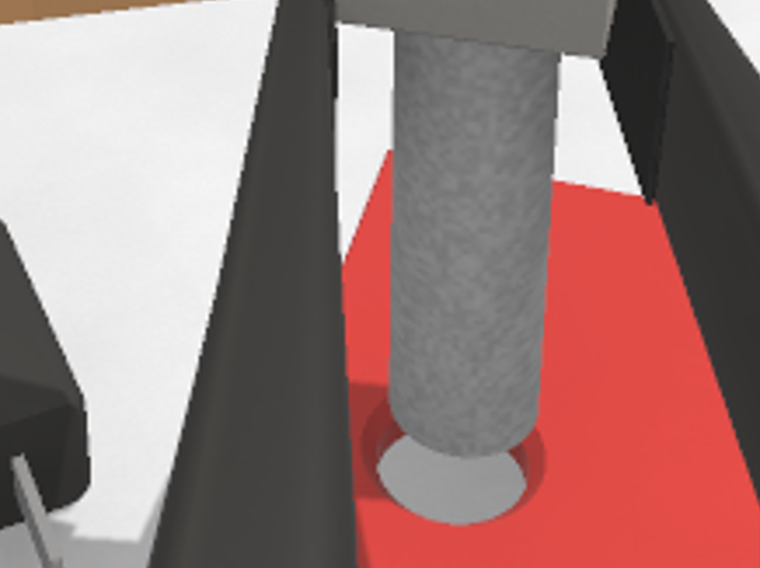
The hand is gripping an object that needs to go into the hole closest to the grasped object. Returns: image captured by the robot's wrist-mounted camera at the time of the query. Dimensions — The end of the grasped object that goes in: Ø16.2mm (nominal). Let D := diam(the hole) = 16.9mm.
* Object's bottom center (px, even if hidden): (462, 415)
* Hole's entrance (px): (452, 449)
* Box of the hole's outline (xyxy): [376, 391, 530, 512]
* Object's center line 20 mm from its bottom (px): (468, 268)
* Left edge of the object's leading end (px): (407, 409)
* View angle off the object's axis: 46°
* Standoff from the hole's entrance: 5 mm
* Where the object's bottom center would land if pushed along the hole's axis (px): (460, 446)
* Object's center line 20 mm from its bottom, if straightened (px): (472, 273)

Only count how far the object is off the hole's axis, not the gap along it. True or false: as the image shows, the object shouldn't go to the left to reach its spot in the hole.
False

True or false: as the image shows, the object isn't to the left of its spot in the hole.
True

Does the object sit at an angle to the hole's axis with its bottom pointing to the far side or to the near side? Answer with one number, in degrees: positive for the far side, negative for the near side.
-2

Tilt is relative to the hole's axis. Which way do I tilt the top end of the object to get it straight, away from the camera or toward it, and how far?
Toward the camera, 2 degrees
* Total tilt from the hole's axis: 2°
